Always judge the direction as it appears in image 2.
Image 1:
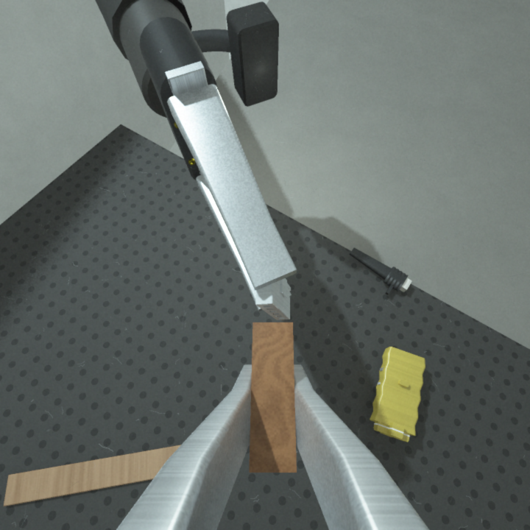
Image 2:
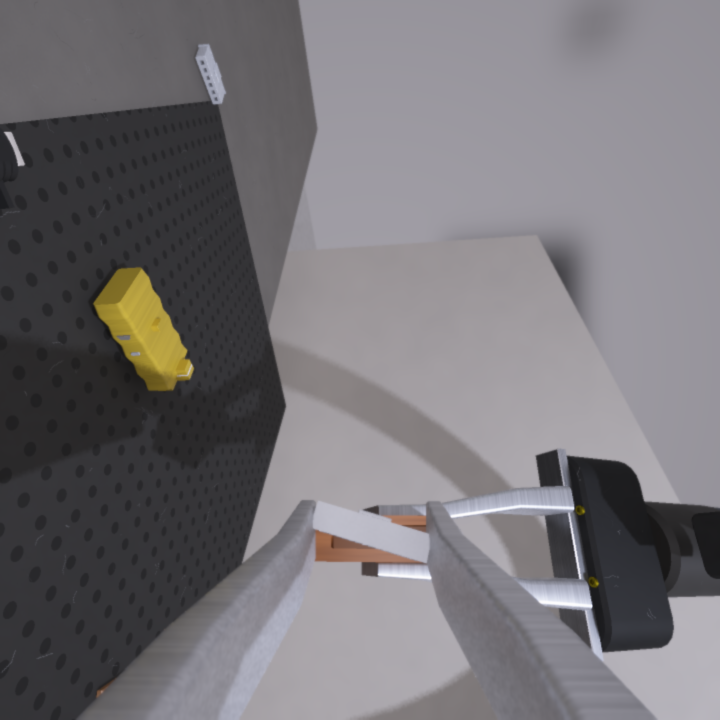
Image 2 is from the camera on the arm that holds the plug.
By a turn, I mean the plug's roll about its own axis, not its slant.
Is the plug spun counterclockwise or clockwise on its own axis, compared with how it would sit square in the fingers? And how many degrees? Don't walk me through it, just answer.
Clockwise, 15°
